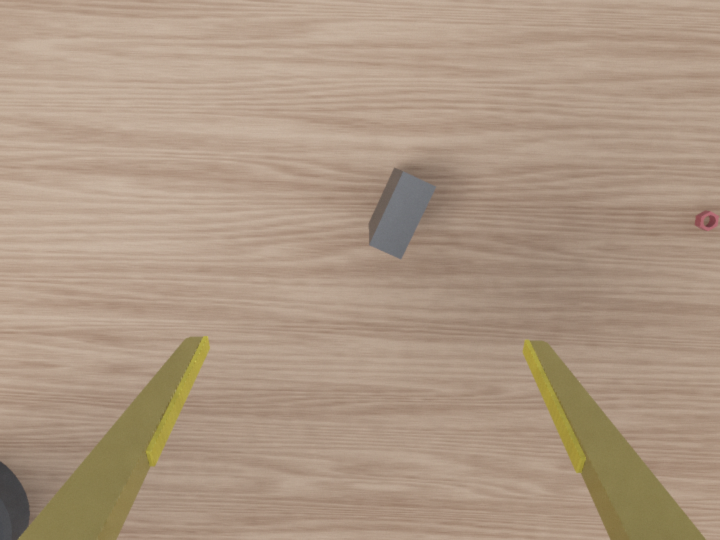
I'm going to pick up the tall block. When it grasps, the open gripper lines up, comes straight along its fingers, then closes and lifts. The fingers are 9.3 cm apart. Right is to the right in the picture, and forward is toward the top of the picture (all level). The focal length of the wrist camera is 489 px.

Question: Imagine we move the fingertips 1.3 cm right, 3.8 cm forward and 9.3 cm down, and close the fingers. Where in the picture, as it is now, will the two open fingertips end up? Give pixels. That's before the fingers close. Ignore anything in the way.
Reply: [293, 189] and [494, 191]

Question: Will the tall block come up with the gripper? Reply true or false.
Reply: true
